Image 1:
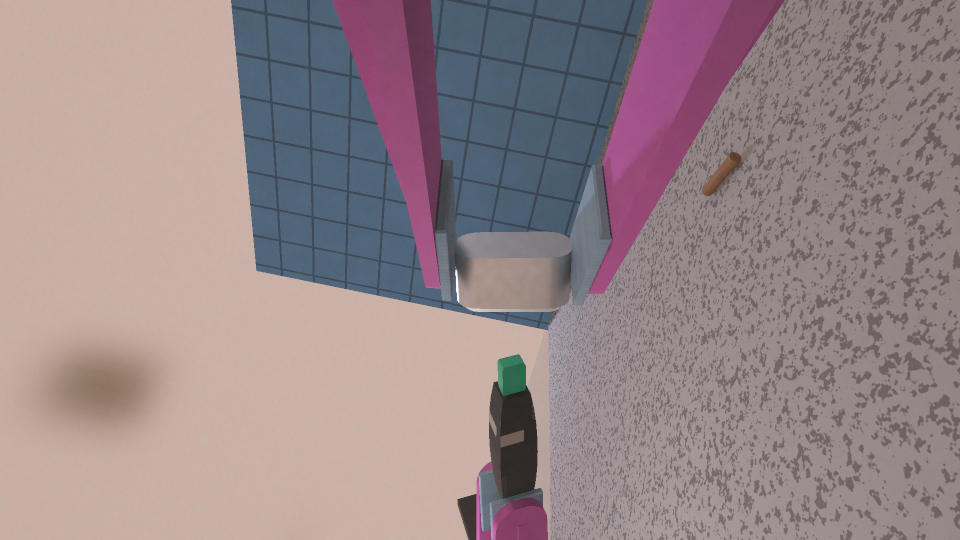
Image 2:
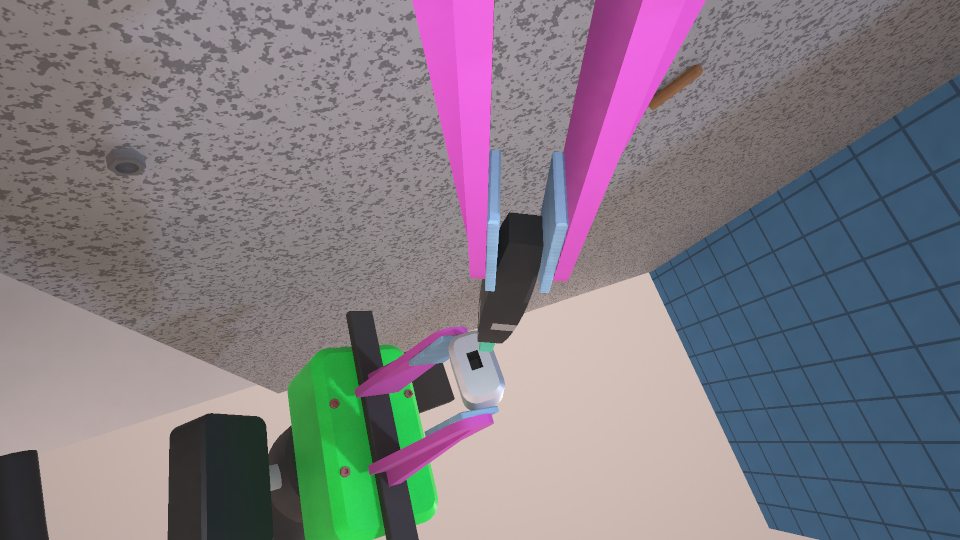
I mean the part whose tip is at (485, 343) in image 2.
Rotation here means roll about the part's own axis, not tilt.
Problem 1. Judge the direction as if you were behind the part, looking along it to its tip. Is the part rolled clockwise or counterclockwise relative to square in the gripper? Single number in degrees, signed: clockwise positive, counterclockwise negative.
0
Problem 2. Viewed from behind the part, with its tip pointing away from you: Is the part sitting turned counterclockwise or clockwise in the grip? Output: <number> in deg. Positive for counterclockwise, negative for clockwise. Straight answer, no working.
0
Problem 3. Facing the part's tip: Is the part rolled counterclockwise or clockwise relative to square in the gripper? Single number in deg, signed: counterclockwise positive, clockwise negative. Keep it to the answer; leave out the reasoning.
0
